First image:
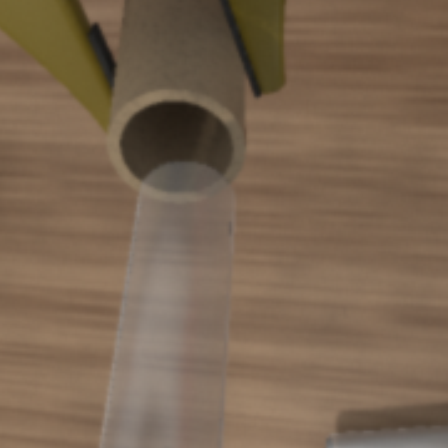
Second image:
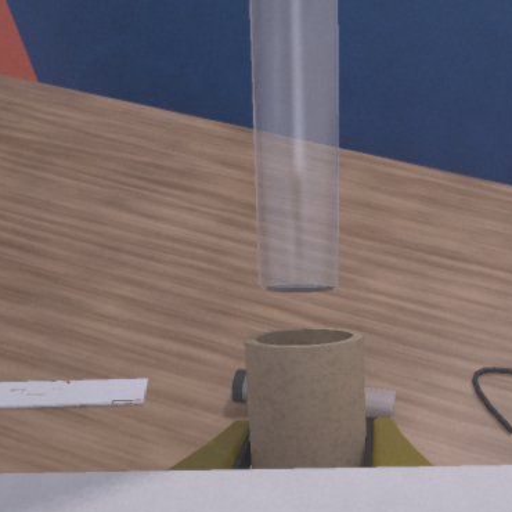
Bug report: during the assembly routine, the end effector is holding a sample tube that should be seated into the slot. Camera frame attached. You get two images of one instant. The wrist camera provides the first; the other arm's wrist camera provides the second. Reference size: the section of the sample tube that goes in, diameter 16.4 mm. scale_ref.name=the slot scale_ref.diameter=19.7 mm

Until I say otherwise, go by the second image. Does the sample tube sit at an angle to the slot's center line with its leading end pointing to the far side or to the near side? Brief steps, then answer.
Leading end at [299, 288]
50 mm back along its center line: [294, 24]
If it were straight, that would be at [288, 28]
The difference has a component of 4.0 px to the near side
At about 2.02 px/mm, that's 4.0 / 2.02 = 2.0 mm
Its back end leans asin(2.0 / 50) = 2° that way, so its leading end points to the far side
Answer: Far side

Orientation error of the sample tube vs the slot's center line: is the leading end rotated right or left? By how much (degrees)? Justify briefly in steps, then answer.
Leading end at [299, 288]
50 mm back along its center line: [294, 24]
If it were straight, that would be at [288, 28]
The difference has a component of 6.1 px right
At about 5.3 px/mm, that's 6.1 / 5.3 = 1.2 mm
Its back end leans asin(1.2 / 50) = 1° that way, so its leading end points left
Answer: 1° left

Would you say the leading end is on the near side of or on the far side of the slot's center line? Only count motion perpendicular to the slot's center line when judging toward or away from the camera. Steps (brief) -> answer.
The second image: leading end at [299, 288], slot at [304, 336]
The first image: leading end at [188, 197], slot at [176, 148]
Let g be the gap along the axis, d the offset away from the second image's camera, and s the offset to the right in the second image
s ≈ -0.6 mm
In the second image it looks 10.0 mm out along the axis: 0.99 g + 0.16 d = 10.0
In the first image it looks 7.8 mm out along the axis: 0.61 g + 0.67 d + 0.43 s = 7.8
Solving: g = 9.6 mm, d = 3.3 mm
Answer: Far side

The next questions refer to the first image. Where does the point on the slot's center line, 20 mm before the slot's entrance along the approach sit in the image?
[172, 226]

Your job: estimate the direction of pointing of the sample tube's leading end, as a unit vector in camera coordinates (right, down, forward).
[0.01, -0.76, 0.65]

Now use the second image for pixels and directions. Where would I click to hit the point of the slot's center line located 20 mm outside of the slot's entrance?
[300, 236]

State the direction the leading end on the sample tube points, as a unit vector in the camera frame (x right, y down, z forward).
[-0.01, 0.98, 0.19]

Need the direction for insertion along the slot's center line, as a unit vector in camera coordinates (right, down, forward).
[0.02, 0.99, 0.16]

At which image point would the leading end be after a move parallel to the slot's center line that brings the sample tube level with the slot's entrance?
[301, 334]

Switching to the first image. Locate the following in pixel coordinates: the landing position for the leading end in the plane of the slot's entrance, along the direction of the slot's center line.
[189, 161]

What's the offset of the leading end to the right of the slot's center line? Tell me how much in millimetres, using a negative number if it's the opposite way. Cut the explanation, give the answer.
2.3

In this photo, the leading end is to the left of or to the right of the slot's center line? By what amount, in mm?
2.3 mm right

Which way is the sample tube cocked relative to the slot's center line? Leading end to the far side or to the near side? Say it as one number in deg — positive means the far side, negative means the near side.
1
